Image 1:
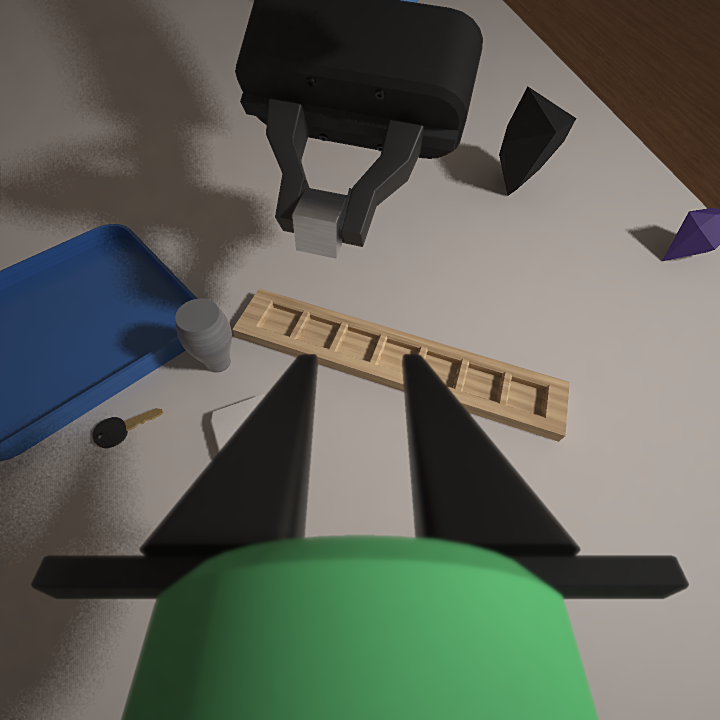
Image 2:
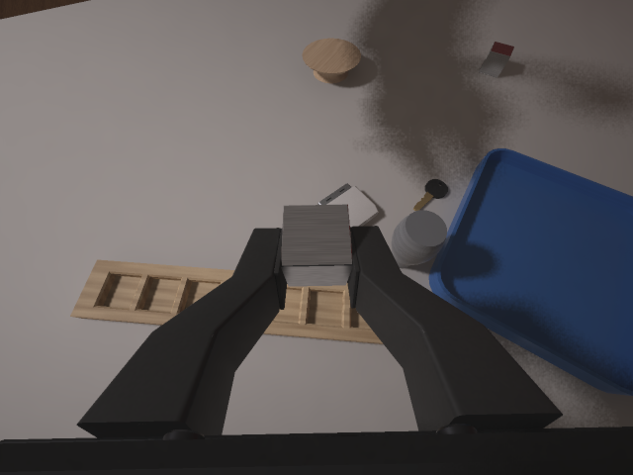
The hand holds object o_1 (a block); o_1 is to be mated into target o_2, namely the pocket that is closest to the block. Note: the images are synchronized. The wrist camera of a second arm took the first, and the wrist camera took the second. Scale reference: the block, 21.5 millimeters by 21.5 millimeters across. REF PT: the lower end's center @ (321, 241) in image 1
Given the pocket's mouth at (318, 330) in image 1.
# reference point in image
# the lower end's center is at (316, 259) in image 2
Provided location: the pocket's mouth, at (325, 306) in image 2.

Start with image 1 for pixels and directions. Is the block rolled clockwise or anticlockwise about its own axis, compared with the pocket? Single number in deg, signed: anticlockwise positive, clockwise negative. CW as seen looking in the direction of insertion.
6
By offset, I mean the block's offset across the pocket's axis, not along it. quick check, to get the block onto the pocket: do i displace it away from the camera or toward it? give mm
away from the camera, 4.7 mm
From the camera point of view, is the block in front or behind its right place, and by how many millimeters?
In front, 4.7 mm
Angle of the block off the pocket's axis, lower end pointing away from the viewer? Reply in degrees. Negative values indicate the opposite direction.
0
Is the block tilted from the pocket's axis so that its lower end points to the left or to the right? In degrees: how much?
0 degrees
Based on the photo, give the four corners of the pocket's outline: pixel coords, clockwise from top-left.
(309, 313), (340, 322), (328, 347), (296, 337)
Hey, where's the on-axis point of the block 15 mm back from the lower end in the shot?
(321, 217)
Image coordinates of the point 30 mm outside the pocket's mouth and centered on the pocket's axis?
(317, 302)
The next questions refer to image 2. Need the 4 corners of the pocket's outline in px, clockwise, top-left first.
(310, 288), (343, 291), (342, 326), (307, 323)
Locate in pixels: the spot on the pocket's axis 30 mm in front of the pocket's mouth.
(327, 297)
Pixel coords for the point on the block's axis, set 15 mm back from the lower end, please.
(316, 243)
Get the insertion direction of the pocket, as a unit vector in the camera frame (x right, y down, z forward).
[0.00, 0.43, 0.90]
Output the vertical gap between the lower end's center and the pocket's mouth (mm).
84.5
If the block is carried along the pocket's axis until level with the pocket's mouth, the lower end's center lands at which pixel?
(317, 302)
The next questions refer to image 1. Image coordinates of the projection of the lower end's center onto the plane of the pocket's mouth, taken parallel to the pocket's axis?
(325, 335)
